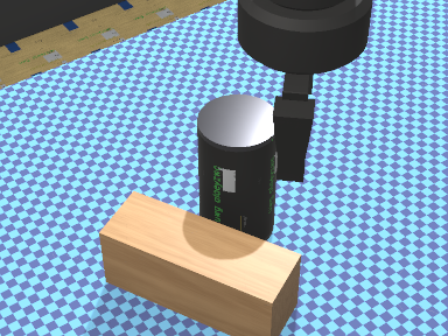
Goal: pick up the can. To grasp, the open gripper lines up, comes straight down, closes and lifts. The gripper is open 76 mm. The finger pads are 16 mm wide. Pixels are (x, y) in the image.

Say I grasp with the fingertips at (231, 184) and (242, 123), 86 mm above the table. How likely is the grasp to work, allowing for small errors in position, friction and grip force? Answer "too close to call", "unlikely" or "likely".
likely
